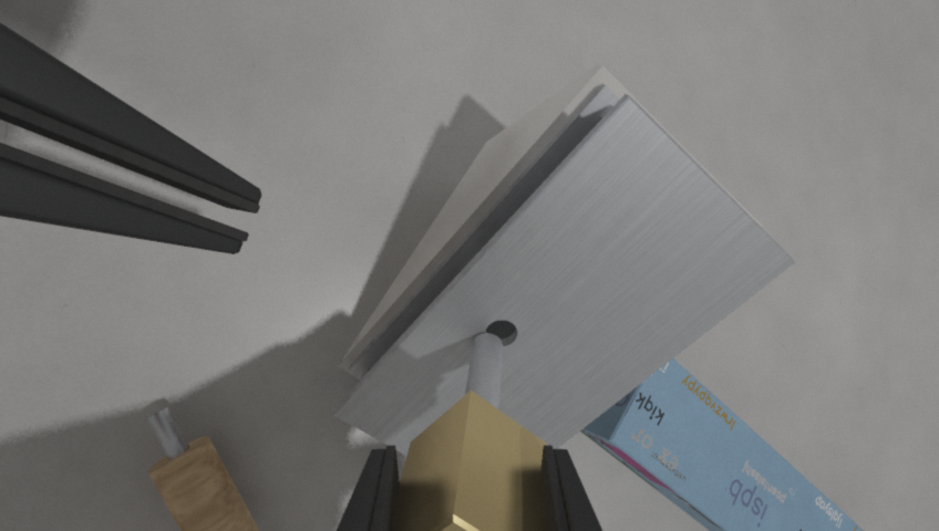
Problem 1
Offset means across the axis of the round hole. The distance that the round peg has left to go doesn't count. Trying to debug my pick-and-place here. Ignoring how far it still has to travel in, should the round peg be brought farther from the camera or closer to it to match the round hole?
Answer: Closer

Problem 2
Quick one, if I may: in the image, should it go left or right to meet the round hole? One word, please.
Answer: right

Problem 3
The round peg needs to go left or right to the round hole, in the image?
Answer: Right

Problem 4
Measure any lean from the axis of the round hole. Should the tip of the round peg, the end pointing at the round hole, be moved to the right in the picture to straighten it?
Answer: No

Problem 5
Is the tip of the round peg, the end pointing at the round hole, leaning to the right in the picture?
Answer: Yes

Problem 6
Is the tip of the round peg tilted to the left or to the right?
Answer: The tip is tilted to the right.
